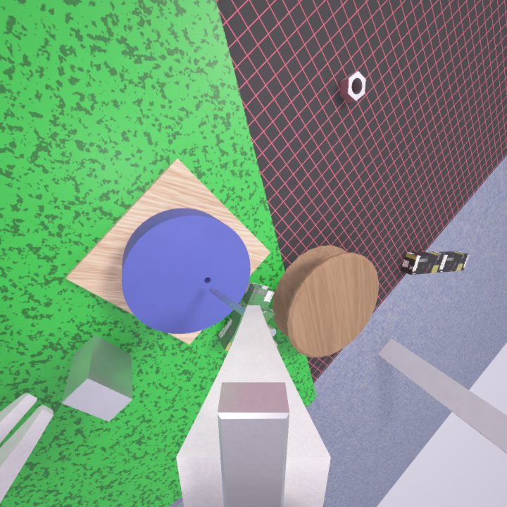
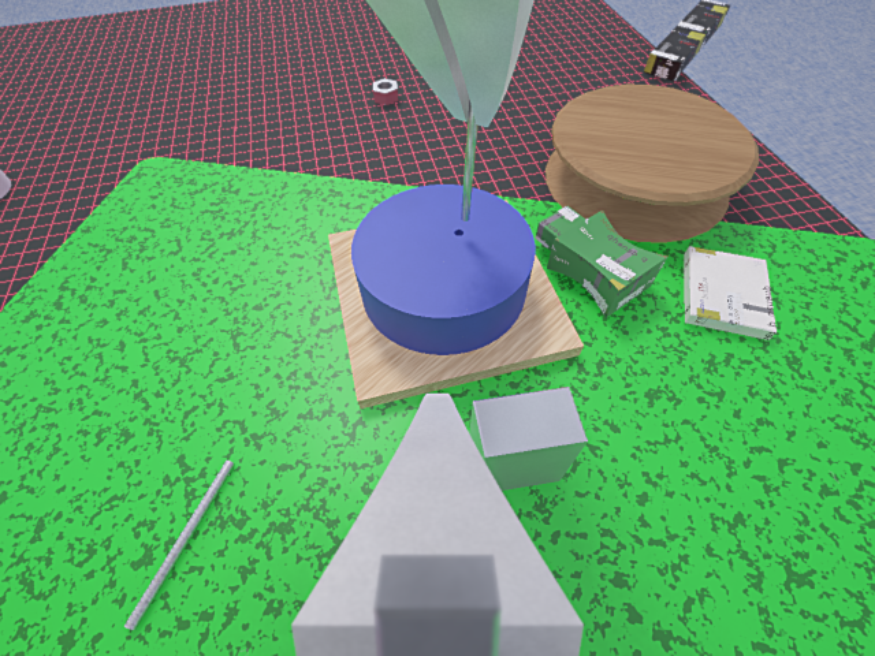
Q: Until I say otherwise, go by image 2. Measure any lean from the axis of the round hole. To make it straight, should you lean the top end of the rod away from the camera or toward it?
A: toward
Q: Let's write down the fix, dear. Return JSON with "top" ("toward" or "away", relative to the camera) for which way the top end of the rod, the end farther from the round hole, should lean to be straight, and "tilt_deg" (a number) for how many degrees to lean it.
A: {"top": "toward", "tilt_deg": 12}
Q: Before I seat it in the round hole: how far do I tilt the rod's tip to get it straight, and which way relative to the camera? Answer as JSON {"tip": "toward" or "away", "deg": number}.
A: {"tip": "away", "deg": 12}
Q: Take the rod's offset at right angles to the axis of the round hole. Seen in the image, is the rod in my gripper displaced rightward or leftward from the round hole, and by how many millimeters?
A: Rightward, 2.7 mm
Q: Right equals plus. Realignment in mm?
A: -2.7 mm
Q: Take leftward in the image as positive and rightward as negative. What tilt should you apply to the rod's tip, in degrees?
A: -2°
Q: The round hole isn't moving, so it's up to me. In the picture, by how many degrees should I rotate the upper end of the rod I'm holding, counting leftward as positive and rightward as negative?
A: 2°
